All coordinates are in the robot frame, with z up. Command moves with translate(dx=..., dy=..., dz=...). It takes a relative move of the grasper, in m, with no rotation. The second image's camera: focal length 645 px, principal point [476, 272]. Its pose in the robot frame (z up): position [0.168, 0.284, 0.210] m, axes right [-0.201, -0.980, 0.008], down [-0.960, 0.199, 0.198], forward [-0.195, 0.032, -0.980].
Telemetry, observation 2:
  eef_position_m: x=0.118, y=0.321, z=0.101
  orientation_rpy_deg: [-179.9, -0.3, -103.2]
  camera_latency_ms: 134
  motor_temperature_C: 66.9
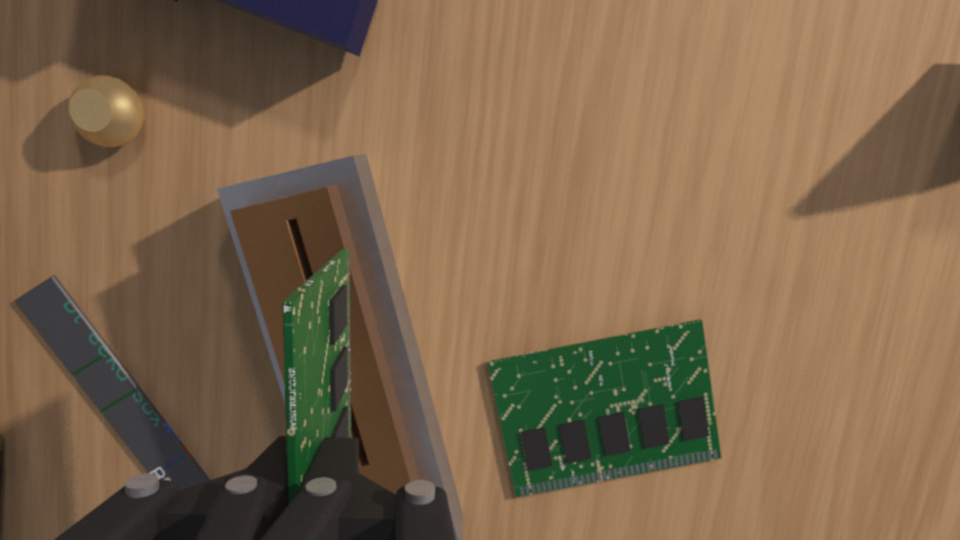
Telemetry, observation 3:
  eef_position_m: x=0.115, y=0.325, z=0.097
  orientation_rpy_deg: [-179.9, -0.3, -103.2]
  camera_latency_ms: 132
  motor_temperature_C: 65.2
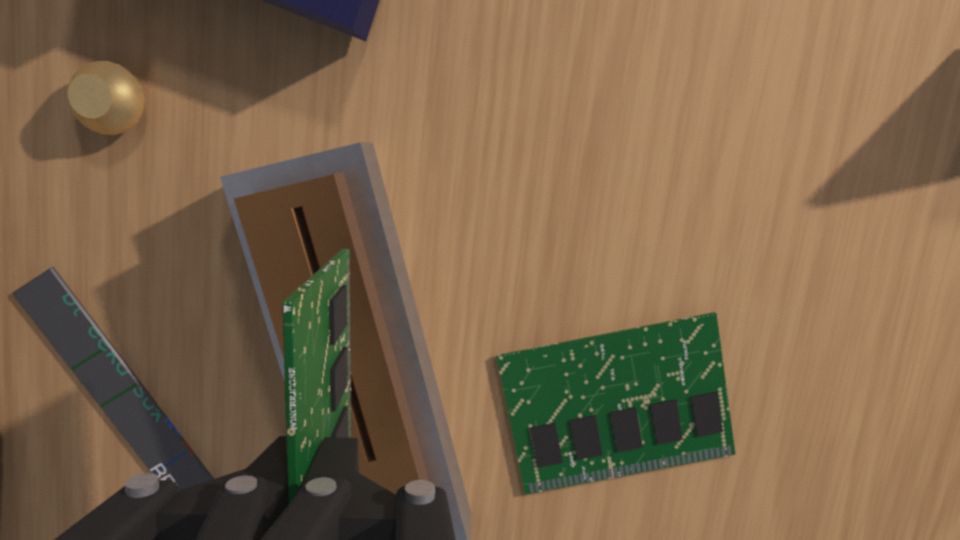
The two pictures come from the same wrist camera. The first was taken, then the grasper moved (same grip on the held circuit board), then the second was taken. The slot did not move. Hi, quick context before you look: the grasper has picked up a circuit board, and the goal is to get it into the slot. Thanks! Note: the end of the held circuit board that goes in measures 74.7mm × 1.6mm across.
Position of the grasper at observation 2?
x=0.118, y=0.321, z=0.101

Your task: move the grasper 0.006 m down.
translate(dx=0.000, dy=0.000, dz=-0.006)
